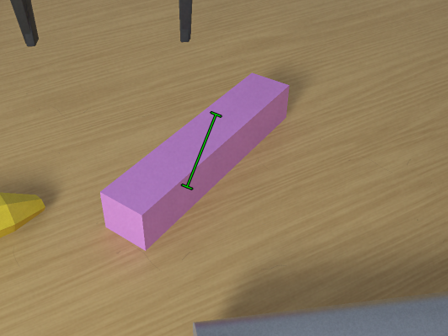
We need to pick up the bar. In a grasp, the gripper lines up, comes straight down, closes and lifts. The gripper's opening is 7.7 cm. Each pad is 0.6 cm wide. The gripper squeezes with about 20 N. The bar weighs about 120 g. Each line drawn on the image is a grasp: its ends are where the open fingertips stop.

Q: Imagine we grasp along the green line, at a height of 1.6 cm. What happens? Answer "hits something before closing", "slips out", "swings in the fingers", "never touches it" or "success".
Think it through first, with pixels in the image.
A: Open fingertips: (187, 186) and (216, 114)
Way in: a finger hits the bar at (222, 101).
Answer: hits something before closing
